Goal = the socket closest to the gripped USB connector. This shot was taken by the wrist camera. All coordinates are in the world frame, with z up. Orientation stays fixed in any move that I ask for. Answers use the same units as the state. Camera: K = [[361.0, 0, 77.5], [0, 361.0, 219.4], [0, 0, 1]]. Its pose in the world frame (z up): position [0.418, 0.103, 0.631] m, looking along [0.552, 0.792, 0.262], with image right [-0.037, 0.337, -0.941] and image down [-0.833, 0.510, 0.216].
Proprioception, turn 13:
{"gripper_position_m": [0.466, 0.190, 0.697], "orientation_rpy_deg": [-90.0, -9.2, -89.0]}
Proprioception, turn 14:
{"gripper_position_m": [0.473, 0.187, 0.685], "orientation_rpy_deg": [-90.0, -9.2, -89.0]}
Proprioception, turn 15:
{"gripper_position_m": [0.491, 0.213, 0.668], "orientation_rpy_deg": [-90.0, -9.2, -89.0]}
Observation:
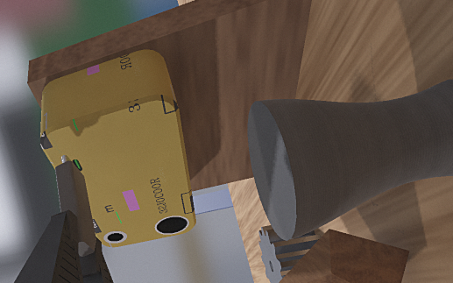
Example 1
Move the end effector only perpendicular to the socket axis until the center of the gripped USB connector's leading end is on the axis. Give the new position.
[0.491, 0.227, 0.668]
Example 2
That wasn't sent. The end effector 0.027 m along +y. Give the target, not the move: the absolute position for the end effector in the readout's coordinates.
[0.491, 0.240, 0.668]
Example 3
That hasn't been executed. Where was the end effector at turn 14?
[0.473, 0.187, 0.685]
